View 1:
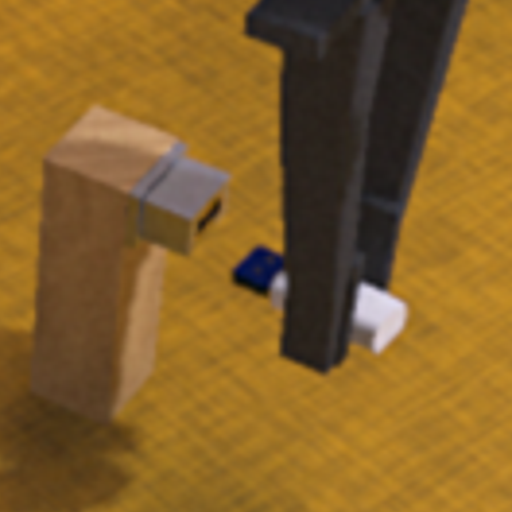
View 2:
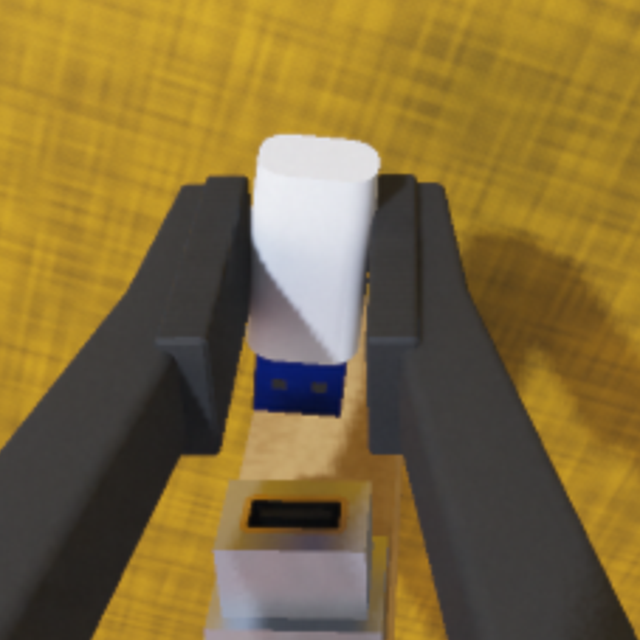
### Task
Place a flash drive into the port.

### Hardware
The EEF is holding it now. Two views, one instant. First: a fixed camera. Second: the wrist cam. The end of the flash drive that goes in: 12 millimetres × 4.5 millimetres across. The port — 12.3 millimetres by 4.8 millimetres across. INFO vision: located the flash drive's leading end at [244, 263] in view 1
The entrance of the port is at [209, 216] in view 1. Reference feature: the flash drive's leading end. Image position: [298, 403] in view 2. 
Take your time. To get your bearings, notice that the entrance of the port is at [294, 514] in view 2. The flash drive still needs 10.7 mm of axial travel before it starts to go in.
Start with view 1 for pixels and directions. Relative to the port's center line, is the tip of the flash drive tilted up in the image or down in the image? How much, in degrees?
1° up
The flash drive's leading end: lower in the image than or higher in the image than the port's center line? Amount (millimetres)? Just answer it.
7.1 mm lower
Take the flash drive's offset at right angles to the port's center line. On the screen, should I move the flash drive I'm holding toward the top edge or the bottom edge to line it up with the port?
top
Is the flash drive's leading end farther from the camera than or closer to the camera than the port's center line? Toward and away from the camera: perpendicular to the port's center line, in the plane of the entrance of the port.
farther
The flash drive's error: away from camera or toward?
Away from the camera.
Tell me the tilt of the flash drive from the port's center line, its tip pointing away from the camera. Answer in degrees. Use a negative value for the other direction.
8
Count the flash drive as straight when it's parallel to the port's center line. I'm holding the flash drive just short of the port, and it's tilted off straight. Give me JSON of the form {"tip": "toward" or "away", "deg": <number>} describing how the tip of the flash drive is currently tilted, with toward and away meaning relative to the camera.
{"tip": "away", "deg": 8}
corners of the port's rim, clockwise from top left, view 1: [221, 195], [219, 210], [196, 238], [197, 222]
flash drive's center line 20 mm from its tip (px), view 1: [314, 294]
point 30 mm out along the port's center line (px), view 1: [321, 262]
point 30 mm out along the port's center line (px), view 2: [281, 336]
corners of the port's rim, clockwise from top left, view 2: [251, 500], [342, 501], [339, 529], [246, 527]
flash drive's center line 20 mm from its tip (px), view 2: [307, 293]
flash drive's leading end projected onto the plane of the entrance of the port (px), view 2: [302, 460]
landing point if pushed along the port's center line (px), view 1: [205, 247]
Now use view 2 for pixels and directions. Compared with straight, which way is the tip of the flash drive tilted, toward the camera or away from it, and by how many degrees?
Away from the camera, 6°
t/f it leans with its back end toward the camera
true
